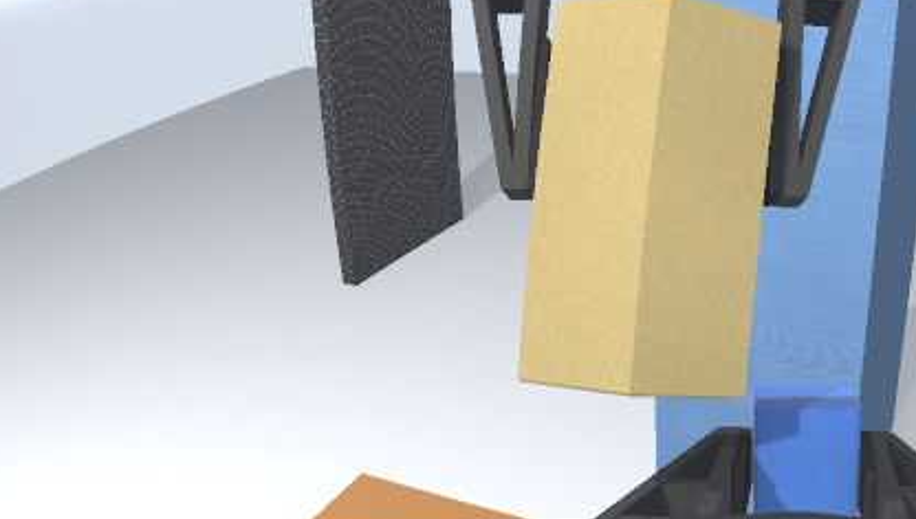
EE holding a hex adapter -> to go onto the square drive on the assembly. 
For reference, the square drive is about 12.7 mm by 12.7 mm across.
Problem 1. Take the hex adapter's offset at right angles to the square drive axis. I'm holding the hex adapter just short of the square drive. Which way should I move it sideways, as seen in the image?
Right.
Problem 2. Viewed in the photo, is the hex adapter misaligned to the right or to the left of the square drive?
Left
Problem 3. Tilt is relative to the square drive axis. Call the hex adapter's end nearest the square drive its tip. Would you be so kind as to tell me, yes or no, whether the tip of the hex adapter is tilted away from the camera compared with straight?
No
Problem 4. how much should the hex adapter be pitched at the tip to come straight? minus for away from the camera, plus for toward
-8.2°
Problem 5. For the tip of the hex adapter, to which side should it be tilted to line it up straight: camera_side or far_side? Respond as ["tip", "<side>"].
["tip", "far_side"]
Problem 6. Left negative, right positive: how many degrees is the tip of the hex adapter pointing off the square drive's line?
-4.6°
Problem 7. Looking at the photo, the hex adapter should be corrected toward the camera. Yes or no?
No
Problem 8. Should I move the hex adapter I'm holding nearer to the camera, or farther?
I should move it farther.
